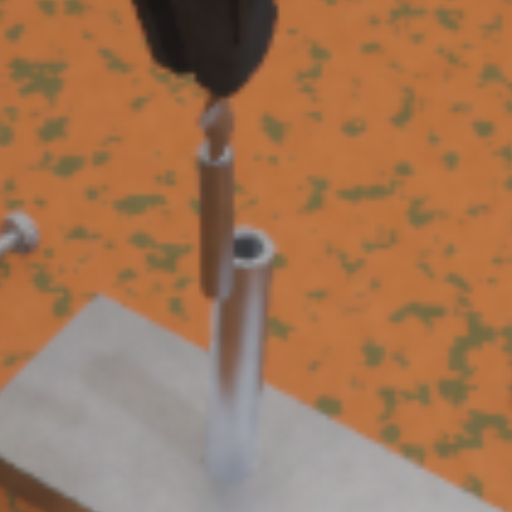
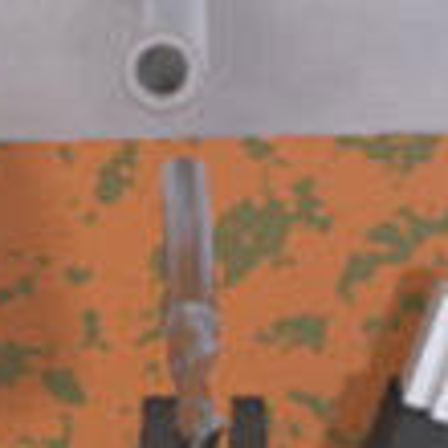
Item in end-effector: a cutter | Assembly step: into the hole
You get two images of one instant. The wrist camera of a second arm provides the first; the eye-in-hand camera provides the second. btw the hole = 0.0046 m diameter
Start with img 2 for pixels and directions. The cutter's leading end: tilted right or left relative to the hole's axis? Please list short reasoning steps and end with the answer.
Leading end at (183, 174)
30 mm back along its center line: (193, 336)
If it were straight, that would be at (178, 288)
The difference has a component of 18.5 px right
At about 12.77 px/mm, that's 18.5 / 12.77 = 1.4 mm
Its rear end leans asin(1.4 / 30) = 3° that way, so its leading end points left
So: Left
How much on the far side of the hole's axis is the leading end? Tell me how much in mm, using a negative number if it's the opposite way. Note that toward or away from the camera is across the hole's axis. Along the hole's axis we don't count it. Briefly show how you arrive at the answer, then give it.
Img 2: leading end at (183, 174), hole at (161, 72)
Img 1: leading end at (217, 289), hole at (246, 245)
Let g be the gap along the axis, d the offset away from img 2's camera, and s the offset to the right in img 2
s ≈ 2.7 mm
In img 2 it looks 9.2 mm out along the axis: 0.24 g + 0.97 d - 0.03 s = 9.2
In img 1 it looks -6.0 mm out along the axis: 0.7 g - 0.57 d - 0.42 s = -6.0
Solving: g = 0.7 mm, d = 9.4 mm
So: +9.4
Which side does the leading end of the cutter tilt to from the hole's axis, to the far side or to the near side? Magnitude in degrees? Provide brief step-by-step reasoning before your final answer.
Leading end at (183, 174)
30 mm back along its center line: (193, 336)
If it were straight, that would be at (178, 288)
The difference has a component of 47.9 px to the far side
At about 11.9 px/mm, that's 47.9 / 11.9 = 4.0 mm
Its rear end leans asin(4.0 / 30) = 8° that way, so its leading end points to the near side
So: 8° to the near side
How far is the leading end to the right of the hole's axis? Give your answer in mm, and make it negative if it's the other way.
+2.7
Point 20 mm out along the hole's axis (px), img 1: (254, 136)
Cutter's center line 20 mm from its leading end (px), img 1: (216, 196)
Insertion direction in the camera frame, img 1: [-0.08, 0.69, 0.72]
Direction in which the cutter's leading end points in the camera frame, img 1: [-0.04, 0.58, 0.81]
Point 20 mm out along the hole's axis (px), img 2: (155, 132)
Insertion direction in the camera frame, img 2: [0.00, -0.37, 0.93]
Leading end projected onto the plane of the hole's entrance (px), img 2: (183, 172)
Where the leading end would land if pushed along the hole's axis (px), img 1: (216, 293)
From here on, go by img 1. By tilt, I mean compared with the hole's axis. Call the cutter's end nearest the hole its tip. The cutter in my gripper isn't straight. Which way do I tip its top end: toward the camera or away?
Away from the camera.
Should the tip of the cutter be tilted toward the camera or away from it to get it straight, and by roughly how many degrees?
Toward the camera, 8°
